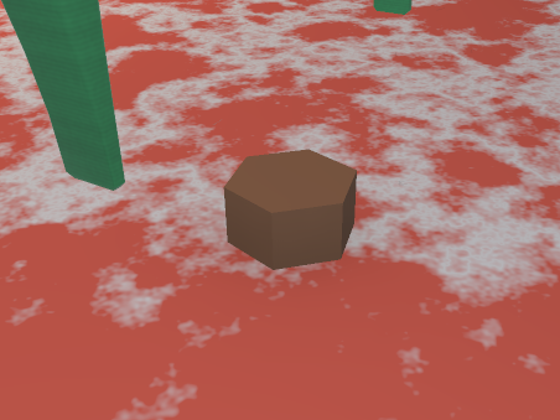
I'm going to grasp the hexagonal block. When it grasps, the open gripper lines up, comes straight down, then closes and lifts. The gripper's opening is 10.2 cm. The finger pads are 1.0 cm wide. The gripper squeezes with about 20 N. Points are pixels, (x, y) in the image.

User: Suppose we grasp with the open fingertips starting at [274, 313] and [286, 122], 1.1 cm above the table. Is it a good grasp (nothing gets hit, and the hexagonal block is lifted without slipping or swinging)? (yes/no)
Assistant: yes
